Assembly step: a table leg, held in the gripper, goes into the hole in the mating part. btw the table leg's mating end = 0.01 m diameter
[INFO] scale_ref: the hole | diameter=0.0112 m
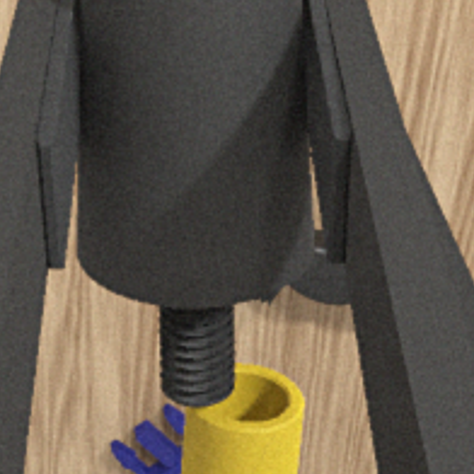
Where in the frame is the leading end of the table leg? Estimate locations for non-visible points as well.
(198, 385)

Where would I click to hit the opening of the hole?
(245, 394)

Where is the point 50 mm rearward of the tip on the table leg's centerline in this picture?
(191, 22)

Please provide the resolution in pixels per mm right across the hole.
7.7

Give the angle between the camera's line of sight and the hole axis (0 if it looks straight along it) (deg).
57 degrees

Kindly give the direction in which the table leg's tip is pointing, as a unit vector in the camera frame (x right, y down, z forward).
[0.02, 0.96, 0.28]

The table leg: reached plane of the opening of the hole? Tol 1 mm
yes

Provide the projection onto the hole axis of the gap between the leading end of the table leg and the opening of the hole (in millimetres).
1 mm

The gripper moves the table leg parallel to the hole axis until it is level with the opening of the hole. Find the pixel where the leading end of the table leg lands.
(197, 391)

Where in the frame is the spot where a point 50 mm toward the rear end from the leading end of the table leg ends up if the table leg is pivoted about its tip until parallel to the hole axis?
(226, 18)

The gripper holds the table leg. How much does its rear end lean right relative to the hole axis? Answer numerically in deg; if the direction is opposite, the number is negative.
-5

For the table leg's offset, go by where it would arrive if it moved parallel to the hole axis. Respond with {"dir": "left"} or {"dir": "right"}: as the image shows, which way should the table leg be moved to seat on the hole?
{"dir": "right"}
